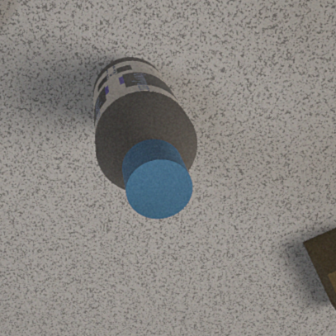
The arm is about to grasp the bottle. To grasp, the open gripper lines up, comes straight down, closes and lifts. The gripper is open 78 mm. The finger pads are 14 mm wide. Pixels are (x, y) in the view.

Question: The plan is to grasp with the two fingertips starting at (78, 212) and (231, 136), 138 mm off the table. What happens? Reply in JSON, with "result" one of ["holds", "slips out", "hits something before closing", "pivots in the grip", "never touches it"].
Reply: {"result": "holds"}
